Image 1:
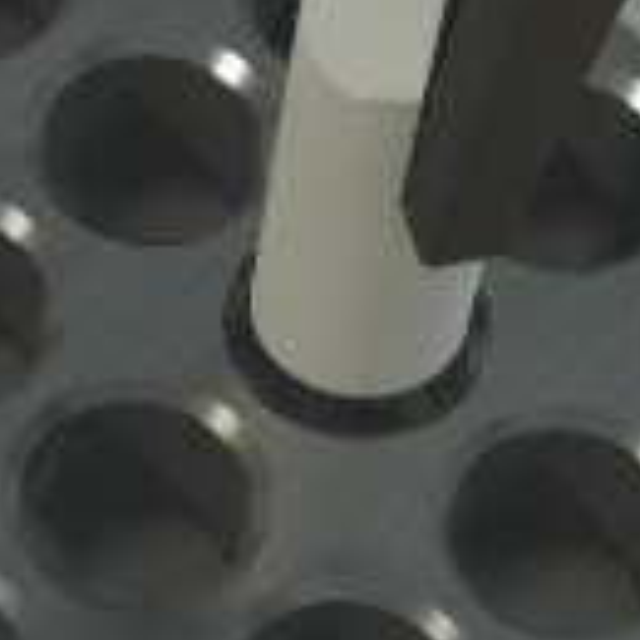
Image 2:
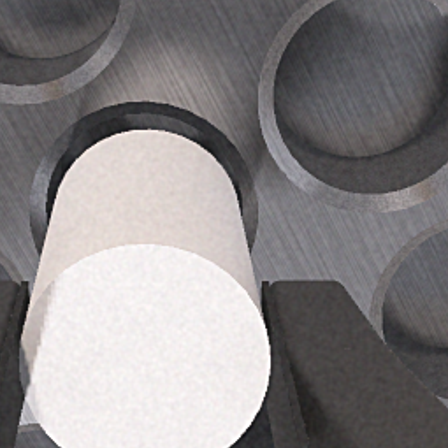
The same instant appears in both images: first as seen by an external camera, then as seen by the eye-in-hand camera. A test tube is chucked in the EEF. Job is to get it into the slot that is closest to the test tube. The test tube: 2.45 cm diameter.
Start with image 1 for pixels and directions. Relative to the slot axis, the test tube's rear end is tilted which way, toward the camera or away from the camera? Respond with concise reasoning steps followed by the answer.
Tip at [357, 311]
30 mm back along its center line: [394, 143]
If it were straight, that would be at [398, 152]
The difference has a component of 8.1 px away from the camera
At about 7.82 px/mm, that's 8.1 / 7.82 = 1.0 mm
Its rear end leans asin(1.0 / 30) = 2° that way, so its tip points toward the camera
Final answer: away
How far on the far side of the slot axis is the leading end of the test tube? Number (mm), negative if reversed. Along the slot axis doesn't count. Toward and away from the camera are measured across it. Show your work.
Image 1: tip at [357, 311], slot at [356, 325]
Image 2: tip at [146, 220], slot at [143, 215]
Let g be the gap along the axis, d the offset away from image 1's camera, and s the offset to the right in image 1
s ≈ -0.2 mm
In image 1 it looks 1.5 mm out along the axis: 0.56 g + 0.83 d = 1.5
In image 2 it looks 0.5 mm across the axis (right is positive): 0.95 d - 0.33 s = 0.5
Solving: g = 2.0 mm, d = 0.5 mm
Final answer: 0.5
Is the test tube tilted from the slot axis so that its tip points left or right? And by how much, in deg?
1° right
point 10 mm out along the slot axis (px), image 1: [369, 275]
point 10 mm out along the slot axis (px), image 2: [139, 238]
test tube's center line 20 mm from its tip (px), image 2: [145, 268]
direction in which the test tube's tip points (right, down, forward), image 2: [0.00, -0.38, 0.93]
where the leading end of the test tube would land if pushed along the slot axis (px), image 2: [147, 215]
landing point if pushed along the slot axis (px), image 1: [355, 321]
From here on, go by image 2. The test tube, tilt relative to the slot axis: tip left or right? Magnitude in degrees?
2° left
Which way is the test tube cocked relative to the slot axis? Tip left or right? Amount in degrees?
2° left
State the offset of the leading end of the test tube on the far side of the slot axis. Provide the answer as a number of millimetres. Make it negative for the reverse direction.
-0.1
